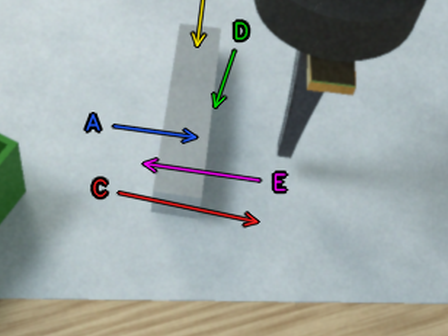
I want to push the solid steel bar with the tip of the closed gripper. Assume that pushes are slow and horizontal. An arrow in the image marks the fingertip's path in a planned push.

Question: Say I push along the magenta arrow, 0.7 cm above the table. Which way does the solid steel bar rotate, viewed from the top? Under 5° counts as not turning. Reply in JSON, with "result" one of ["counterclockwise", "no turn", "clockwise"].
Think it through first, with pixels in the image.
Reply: The push goes from (259, 180) to (144, 163).
In the image, it goes mostly left.
The center of mass is at (188, 114). Projected to the push's height, it's at (187, 118).
The push's line passes below the center of mass.
Pushing left, below the center of mass, turns it clockwise.
Answer: {"result": "clockwise"}
